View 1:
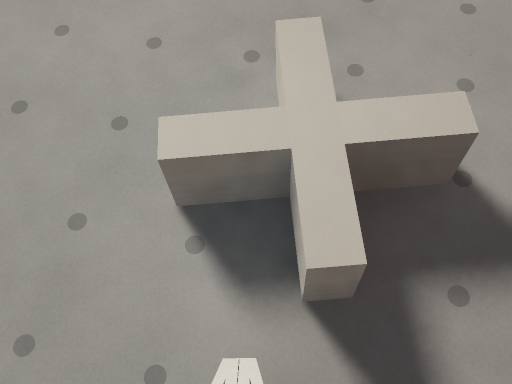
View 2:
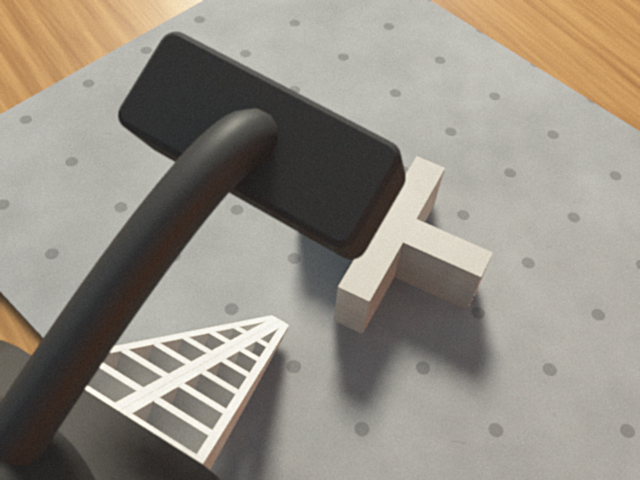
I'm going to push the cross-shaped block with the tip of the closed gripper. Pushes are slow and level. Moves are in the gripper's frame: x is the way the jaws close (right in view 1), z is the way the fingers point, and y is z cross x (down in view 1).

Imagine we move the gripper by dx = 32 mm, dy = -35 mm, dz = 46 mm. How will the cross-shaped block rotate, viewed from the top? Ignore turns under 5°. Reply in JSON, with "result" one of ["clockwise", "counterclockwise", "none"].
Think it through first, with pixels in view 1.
The push goes from (239, 365) to (343, 167).
In view 1, it goes mostly up.
The center of mass is at (311, 152). Projected to the push's height, it's at (310, 165).
The push's line passes right of the center of mass.
Pushing up, right of the center of mass, turns it counterclockwise.
Answer: {"result": "counterclockwise"}

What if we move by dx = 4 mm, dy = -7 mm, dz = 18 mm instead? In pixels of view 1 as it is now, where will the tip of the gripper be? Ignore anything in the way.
(254, 299)
